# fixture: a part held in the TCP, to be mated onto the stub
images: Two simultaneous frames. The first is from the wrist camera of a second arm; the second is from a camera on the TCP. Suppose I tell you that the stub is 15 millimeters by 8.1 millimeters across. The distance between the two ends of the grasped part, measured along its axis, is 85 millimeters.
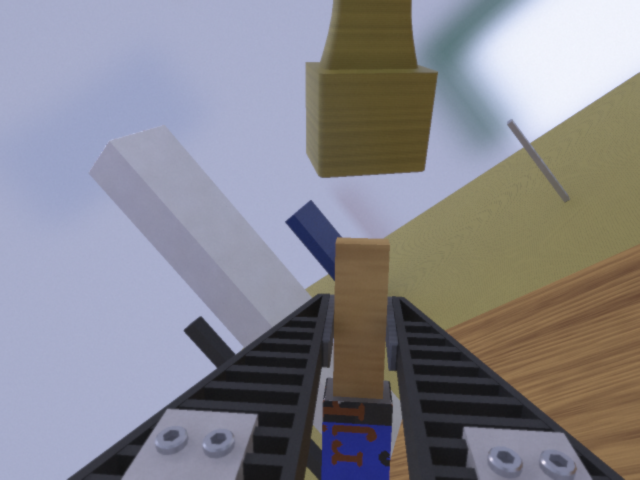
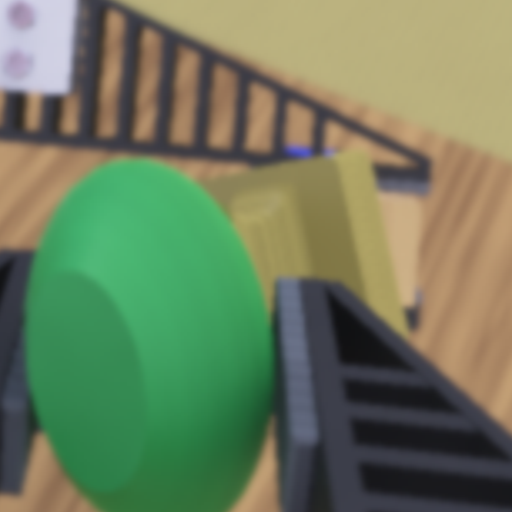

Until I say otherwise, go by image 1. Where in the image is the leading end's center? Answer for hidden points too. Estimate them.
(362, 162)
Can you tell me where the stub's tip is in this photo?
(362, 241)
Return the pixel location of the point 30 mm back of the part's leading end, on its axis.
(371, 24)
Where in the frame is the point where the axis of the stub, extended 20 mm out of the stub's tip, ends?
(364, 169)
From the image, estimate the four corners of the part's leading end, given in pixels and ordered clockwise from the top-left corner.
(305, 152), (398, 148), (426, 172), (319, 178)
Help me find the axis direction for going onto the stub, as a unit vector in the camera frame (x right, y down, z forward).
[-0.01, 0.98, 0.22]
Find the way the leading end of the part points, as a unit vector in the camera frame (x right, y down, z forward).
[-0.02, 0.87, 0.49]
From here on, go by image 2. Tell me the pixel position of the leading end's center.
(317, 257)
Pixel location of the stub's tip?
(389, 252)
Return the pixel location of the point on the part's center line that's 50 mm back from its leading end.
(213, 312)
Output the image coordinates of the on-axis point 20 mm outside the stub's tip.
(412, 269)
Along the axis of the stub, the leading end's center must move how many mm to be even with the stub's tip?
23 mm
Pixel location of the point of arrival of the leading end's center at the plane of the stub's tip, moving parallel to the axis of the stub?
(302, 239)
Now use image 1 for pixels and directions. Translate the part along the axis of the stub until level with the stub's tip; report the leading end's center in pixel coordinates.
(360, 251)
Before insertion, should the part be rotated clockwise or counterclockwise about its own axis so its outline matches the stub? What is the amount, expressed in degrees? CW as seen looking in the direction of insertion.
clockwise, 16.9°
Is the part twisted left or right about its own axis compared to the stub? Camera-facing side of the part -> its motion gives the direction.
right
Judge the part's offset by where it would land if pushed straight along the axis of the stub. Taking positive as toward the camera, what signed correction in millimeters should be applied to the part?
-12 mm
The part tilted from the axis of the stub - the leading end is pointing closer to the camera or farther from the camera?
farther
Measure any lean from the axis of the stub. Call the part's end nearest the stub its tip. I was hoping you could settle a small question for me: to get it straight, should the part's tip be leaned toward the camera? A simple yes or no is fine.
Yes
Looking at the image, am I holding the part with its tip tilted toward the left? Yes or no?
Yes
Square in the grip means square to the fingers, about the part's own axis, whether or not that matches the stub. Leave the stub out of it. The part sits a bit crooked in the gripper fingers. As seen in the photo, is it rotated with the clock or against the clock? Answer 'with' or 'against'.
against
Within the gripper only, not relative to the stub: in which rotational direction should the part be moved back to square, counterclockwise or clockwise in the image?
Clockwise
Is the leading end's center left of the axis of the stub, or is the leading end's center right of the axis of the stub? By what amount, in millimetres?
left, 1 mm
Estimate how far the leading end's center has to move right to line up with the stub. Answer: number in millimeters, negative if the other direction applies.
1
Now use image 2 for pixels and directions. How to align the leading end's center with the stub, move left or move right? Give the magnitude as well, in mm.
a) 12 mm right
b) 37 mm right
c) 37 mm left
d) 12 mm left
a
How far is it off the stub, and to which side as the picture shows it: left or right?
12 mm to the left
